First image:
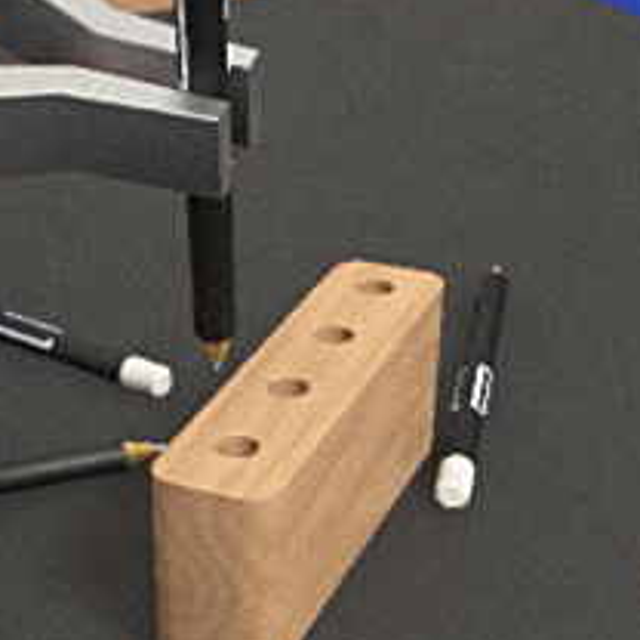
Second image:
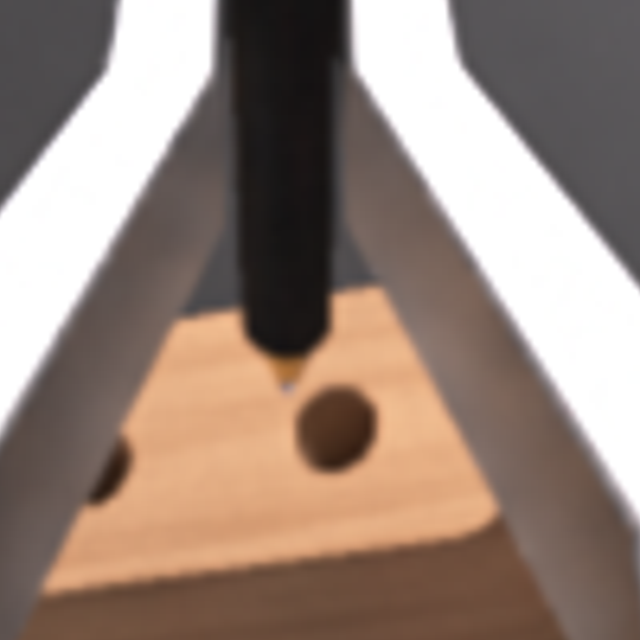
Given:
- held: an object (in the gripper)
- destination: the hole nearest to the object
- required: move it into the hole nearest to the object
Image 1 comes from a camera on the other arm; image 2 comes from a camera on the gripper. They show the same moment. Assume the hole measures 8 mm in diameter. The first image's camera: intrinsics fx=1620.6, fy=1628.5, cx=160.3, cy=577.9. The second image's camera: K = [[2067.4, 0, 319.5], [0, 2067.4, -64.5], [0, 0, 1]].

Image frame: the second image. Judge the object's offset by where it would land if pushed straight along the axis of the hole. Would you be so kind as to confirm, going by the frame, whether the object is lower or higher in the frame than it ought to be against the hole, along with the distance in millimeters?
Lower, 3 mm

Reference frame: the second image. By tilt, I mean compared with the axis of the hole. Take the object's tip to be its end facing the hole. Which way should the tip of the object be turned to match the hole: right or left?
Right

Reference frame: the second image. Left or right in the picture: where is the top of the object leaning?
Right

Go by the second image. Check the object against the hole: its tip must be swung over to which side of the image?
Right

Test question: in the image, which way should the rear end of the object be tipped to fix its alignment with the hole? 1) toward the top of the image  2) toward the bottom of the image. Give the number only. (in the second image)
2

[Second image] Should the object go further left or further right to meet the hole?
left

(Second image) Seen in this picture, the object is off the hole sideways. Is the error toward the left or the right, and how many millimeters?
Toward the right, 1 mm

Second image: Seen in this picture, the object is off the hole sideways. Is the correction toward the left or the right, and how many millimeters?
Toward the left, 1 mm
